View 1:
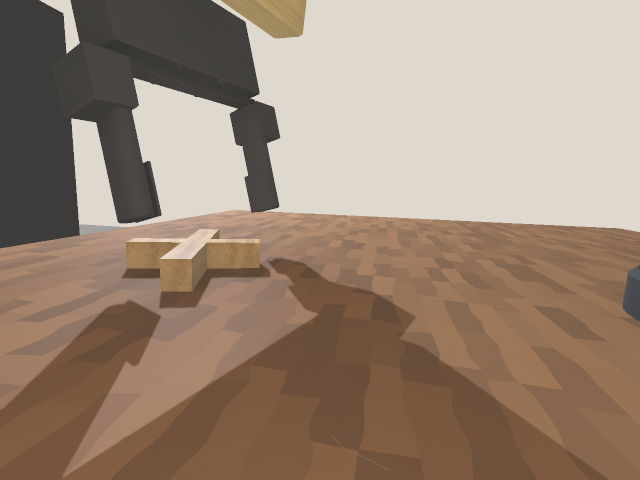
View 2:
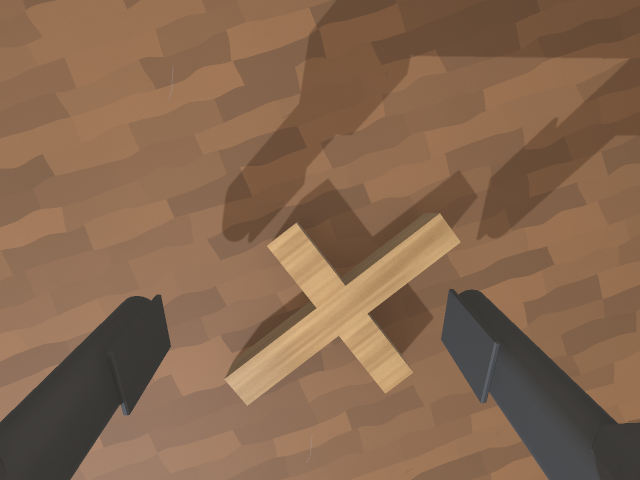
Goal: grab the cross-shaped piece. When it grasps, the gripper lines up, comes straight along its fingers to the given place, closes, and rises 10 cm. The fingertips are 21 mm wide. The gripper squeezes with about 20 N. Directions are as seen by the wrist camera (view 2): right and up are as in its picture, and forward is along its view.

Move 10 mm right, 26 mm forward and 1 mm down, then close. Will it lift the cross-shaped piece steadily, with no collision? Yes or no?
Yes
